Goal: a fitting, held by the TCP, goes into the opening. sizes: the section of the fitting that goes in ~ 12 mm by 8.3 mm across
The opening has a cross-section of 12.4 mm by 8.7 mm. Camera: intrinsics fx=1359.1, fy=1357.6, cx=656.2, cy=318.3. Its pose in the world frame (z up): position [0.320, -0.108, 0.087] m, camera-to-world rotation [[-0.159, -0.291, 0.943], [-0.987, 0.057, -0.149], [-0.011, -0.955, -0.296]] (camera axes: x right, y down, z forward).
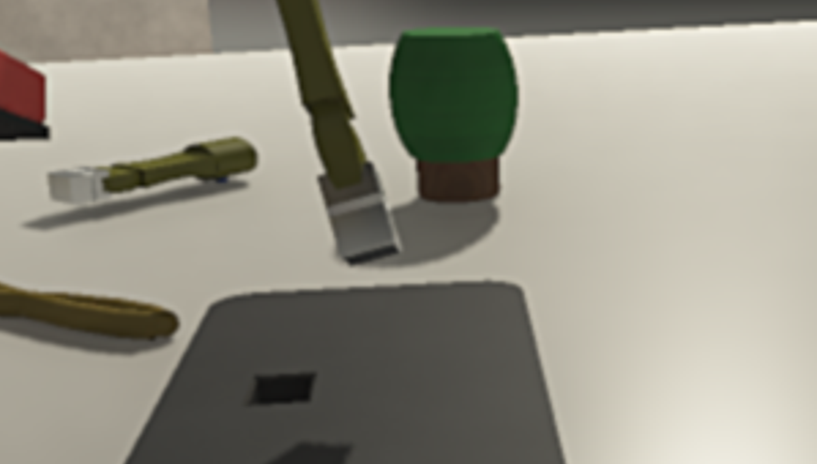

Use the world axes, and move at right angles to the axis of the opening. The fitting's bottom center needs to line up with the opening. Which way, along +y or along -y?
+y
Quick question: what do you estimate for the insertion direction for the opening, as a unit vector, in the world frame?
[0.00, 0.00, -1.00]
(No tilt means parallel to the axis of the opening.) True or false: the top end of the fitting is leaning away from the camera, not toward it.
True
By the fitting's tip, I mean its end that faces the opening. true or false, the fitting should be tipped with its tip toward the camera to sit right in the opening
false
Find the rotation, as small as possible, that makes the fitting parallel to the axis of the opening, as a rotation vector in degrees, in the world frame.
[13, -22, 0]
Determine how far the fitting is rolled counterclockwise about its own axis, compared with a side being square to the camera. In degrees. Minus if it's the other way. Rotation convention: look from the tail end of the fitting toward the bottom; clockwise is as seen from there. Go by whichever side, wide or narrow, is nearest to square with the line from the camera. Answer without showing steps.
-4
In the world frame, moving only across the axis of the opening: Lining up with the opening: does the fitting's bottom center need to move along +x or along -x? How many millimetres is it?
+x, 1 mm
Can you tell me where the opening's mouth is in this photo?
(280, 388)
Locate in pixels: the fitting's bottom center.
(372, 255)
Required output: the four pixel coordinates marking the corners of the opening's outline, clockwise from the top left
(256, 377), (312, 373), (306, 400), (246, 404)
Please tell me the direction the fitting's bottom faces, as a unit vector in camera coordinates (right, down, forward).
[0.29, 0.96, -0.04]
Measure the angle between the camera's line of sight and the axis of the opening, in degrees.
71 degrees
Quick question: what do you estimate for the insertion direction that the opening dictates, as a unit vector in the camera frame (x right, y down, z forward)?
[0.01, 0.96, 0.30]
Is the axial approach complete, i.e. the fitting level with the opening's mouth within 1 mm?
no
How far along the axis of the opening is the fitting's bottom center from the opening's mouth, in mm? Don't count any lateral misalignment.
21 mm
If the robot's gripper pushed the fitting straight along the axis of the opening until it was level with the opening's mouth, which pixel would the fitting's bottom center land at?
(382, 383)
